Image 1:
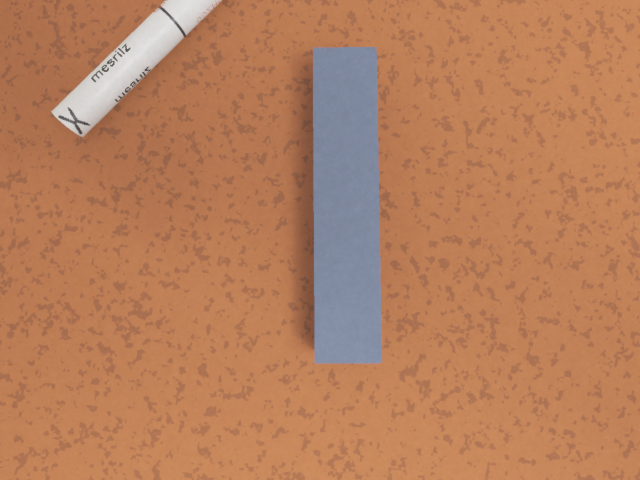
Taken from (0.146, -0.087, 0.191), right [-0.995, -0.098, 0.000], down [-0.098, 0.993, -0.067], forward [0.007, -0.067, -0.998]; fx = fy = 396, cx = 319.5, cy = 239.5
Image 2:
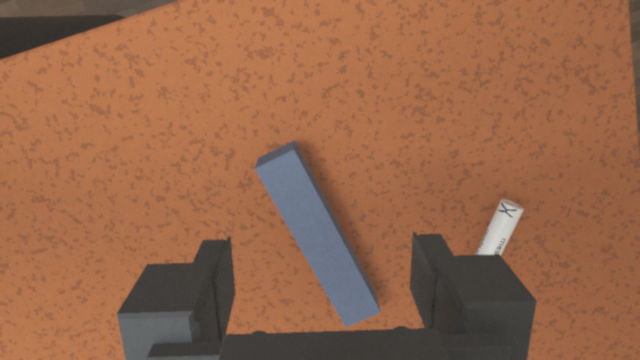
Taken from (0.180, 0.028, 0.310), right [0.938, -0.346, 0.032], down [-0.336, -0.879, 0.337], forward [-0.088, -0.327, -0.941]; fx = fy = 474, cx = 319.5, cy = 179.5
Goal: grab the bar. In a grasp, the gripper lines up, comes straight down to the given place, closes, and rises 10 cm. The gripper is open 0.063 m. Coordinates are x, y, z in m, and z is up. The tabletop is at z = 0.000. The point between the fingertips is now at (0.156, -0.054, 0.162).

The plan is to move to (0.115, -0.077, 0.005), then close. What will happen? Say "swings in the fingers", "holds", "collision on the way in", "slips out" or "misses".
collision on the way in

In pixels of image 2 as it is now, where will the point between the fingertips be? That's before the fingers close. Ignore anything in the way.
(269, 195)

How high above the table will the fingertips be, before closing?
0.005 m
